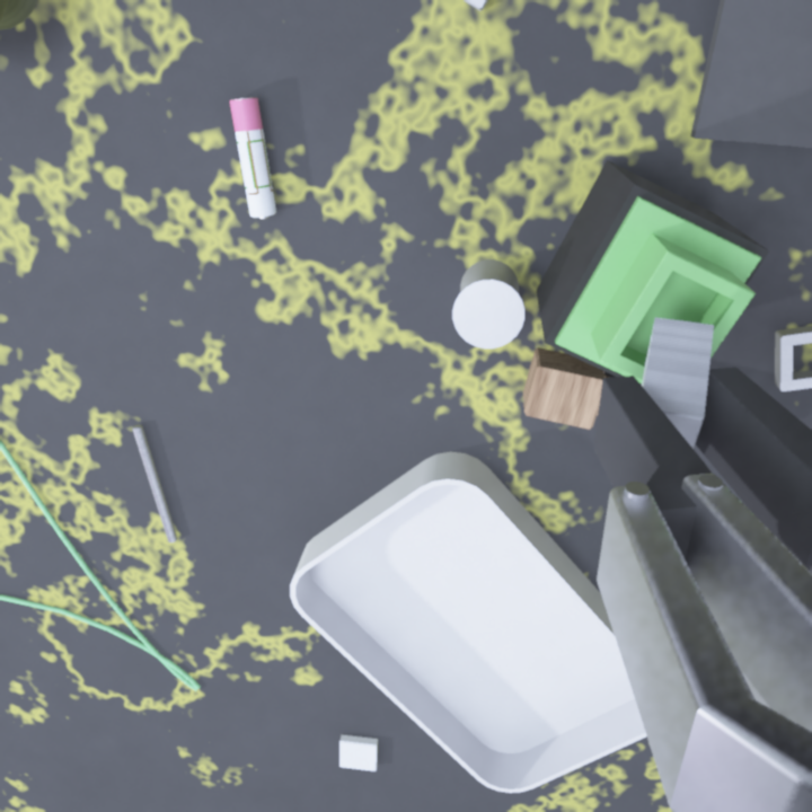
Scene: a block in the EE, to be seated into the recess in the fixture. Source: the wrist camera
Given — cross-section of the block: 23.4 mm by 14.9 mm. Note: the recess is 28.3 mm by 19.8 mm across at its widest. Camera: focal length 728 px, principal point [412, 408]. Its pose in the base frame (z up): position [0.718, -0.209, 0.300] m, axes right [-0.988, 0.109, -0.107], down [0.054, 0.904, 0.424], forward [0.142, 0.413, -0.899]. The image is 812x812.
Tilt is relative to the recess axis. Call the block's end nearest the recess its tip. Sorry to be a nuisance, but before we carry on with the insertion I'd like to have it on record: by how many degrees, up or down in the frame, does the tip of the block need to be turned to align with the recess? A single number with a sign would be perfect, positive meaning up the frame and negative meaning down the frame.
-30°
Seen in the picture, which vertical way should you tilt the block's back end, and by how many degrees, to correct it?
Up, 30°
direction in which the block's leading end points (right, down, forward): [0.30, -0.80, 0.52]
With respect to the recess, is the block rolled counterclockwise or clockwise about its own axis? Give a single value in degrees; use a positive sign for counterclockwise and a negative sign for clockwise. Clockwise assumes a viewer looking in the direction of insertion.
25
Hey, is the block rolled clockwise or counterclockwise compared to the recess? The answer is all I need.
counterclockwise
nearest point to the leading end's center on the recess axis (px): [682, 339]
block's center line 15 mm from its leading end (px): [671, 390]
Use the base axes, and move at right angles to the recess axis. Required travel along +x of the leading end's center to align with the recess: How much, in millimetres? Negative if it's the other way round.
-1
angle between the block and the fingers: 35°
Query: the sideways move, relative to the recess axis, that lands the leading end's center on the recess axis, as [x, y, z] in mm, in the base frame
[-1.4, -2.5, 0.0]
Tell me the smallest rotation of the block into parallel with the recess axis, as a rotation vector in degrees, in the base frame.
[29, -16, 0]
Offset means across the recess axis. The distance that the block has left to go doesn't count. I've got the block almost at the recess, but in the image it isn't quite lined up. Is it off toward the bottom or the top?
bottom
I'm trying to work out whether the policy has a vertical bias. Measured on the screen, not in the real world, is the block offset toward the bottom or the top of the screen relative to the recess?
Bottom
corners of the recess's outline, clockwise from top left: [672, 270], [734, 300], [678, 382], [619, 355]
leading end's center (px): [677, 347]
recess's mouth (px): [675, 328]
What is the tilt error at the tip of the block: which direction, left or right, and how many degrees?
Right, 12°
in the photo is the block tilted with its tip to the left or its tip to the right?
right
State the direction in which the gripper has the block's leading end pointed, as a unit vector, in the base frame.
[-0.26, -0.47, -0.84]
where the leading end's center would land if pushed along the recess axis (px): [670, 336]
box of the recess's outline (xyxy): [619, 270, 734, 382]
